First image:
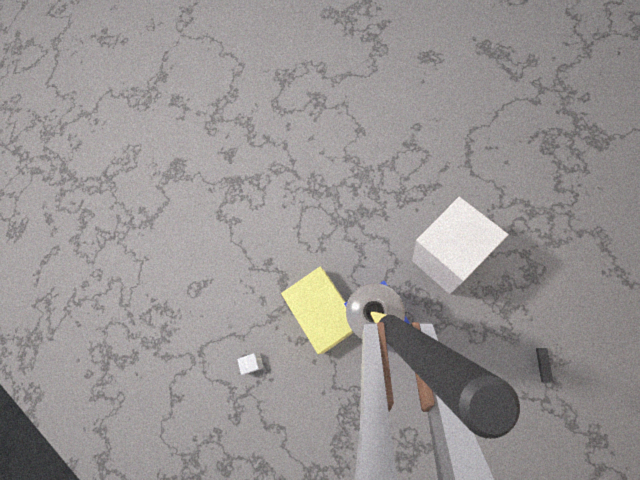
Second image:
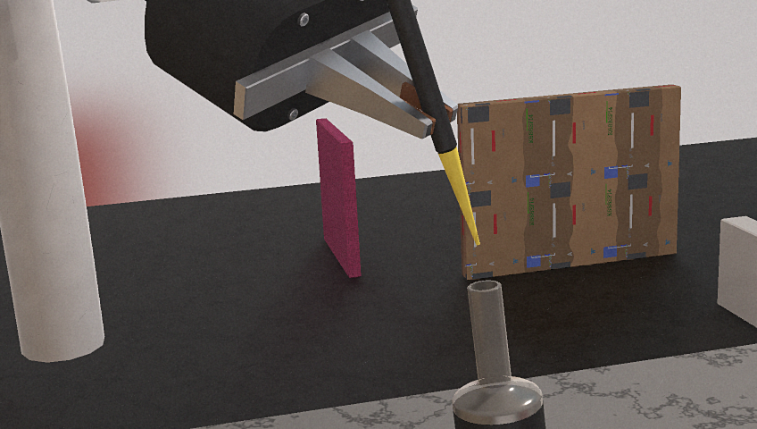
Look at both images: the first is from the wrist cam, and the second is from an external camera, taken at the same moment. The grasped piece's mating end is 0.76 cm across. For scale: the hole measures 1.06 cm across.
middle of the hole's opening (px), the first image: (373, 311)
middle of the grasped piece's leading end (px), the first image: (372, 313)
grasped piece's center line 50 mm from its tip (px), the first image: (395, 332)
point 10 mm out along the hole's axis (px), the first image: (373, 311)
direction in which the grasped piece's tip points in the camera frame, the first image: [0.00, 0.09, 1.00]
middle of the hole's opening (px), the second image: (484, 285)
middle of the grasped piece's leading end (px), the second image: (478, 244)
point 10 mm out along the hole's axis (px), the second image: (481, 261)
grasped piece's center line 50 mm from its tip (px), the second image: (438, 124)
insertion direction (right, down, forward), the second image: [0.13, 0.96, 0.25]
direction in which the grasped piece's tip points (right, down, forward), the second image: [0.32, 0.91, 0.27]
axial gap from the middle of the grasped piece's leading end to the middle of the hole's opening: 17 mm
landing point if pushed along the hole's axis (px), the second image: (482, 285)
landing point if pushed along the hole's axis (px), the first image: (373, 313)

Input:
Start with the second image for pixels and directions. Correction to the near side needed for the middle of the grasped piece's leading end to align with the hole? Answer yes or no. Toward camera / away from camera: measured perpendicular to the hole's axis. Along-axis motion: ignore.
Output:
yes

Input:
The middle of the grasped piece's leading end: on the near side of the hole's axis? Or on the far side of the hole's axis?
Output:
far side

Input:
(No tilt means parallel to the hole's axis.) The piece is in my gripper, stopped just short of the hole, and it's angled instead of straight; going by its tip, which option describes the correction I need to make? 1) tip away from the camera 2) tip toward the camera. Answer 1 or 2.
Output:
2

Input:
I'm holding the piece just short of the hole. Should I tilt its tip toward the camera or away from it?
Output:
Toward the camera.
